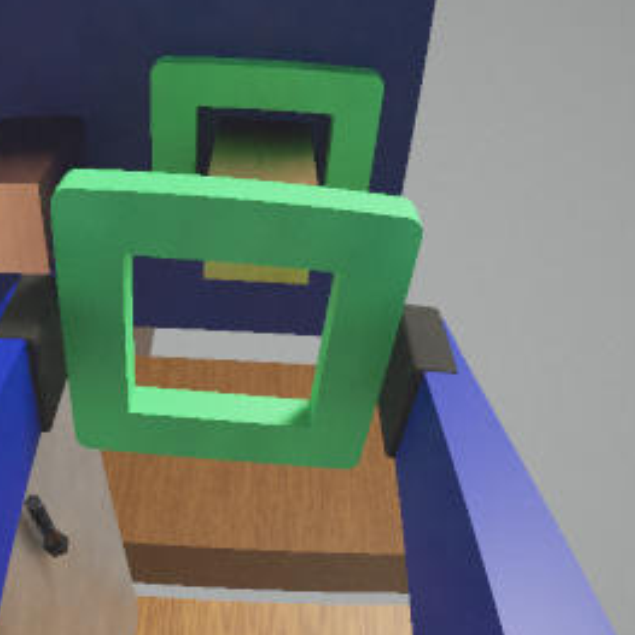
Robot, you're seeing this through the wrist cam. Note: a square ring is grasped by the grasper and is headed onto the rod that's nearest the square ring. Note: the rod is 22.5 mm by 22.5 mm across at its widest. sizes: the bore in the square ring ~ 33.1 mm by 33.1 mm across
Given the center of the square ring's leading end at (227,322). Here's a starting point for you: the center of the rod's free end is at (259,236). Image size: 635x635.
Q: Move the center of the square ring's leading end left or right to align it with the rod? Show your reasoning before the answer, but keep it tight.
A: Leading end at (227,322), rod at (259,236)
Gap along the axis ≈ 30.4 mm
Pushed straight on, it lands at (235,235)
Its miss has a component of 23.5 px left
Scale that way ≈ 4.82 px/mm
Offset = 23.5 / 4.82 = 4.9 mm
So: right
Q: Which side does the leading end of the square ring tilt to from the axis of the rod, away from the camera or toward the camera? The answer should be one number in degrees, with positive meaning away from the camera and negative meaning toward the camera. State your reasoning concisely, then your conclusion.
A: If it were straight, the square ring would be seen about 37° from end-on
It's seen about 37° from end-on
Its back end leans 37 - 37 = 0°
So: 0
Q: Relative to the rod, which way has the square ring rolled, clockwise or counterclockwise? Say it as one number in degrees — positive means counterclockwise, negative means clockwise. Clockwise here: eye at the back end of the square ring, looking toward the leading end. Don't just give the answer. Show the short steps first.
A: Across its leading end, its midline runs from (72,311) to (383,337)
Matched to the rod, that would run from (73,315) to (384,332)
So it's rolled about 2° clockwise
So: -2
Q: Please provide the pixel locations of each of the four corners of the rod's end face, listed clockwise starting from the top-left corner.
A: (205,185), (318,192), (307,284), (204,278)
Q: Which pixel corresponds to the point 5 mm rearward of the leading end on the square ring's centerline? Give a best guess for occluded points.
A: (226,340)
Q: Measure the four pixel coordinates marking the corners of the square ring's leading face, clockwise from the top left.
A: (61,167), (418,198), (354,443), (84,421)
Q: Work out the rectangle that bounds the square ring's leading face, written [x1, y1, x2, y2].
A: [61, 167, 418, 443]
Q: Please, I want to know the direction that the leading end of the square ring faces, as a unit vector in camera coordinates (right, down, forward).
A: [0.01, -0.70, 0.72]
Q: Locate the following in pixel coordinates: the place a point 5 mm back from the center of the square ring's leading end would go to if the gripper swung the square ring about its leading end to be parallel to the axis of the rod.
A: (226,340)
